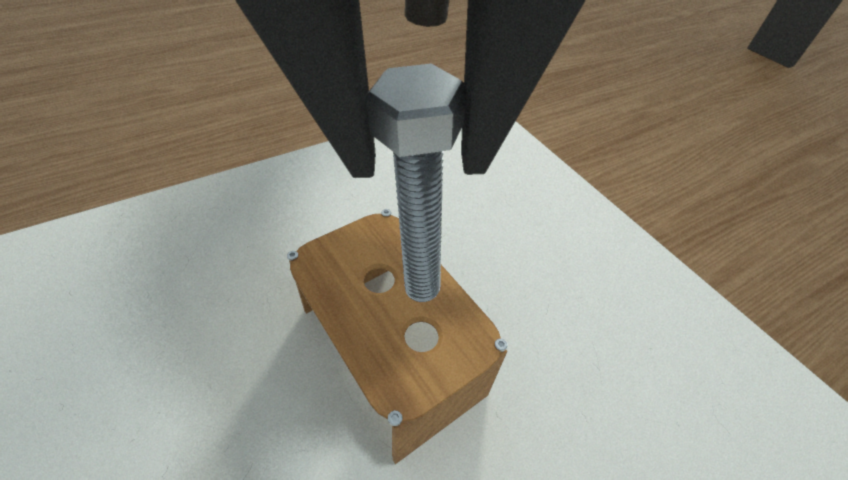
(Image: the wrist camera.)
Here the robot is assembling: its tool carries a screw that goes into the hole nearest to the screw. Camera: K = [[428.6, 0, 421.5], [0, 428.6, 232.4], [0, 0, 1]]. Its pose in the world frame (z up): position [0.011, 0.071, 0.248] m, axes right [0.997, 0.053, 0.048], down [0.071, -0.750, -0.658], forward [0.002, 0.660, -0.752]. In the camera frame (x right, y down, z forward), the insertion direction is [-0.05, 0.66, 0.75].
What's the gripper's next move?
Tilt the screw's upper end 4° right, pivoting on its lower end. Move the screw 0.17 cm right and 0.76 cm to the near side. Then push it straight in.

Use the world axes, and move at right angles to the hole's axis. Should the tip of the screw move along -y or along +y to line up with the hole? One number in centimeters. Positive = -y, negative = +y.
0.76

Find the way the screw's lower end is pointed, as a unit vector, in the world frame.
[0.07, 0.01, -1.00]

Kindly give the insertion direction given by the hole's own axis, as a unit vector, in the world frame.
[0.00, 0.00, -1.00]

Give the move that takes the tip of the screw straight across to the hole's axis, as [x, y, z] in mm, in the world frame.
[1.5, -7.6, 0.0]

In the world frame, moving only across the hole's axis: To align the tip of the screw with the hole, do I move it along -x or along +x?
+x
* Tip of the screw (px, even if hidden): x=422, y=287
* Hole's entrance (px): x=421, y=335
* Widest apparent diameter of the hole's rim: 34 px
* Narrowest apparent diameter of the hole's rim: 31 px
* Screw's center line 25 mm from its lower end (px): x=421, y=253
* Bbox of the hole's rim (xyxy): [404, 320, 438, 350]
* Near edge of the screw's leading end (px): x=421, y=301
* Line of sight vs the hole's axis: 28°
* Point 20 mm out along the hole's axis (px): x=423, y=313
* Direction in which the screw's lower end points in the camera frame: [0.02, 0.65, 0.76]
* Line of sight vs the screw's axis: 33°
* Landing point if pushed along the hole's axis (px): x=419, y=321
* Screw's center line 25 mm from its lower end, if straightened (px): x=425, y=252
